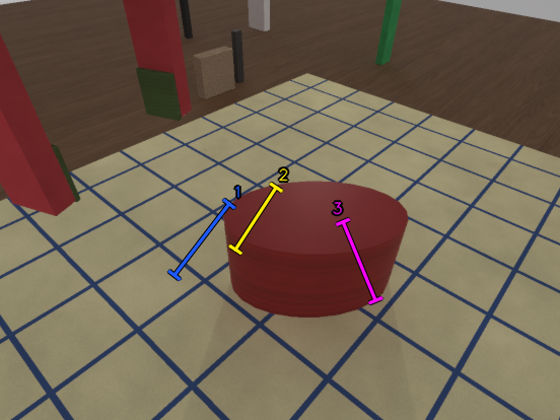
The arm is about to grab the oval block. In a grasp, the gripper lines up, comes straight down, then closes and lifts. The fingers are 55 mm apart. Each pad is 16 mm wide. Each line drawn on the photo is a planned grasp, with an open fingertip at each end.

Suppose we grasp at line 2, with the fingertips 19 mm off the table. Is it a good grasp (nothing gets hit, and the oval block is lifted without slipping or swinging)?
No.
